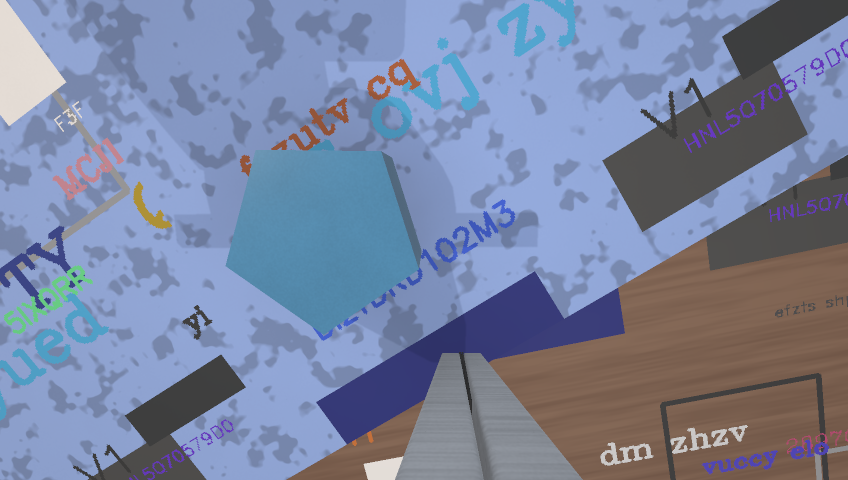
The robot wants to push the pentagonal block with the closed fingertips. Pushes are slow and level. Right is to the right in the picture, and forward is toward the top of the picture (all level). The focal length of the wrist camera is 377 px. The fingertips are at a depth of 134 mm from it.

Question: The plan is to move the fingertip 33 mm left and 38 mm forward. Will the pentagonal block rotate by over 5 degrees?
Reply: No

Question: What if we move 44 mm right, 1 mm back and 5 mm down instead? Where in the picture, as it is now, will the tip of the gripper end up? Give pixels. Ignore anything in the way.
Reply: (579, 369)

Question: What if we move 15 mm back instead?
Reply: (460, 410)

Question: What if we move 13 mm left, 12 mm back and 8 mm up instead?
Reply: (423, 415)

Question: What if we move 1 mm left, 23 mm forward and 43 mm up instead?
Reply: (470, 371)
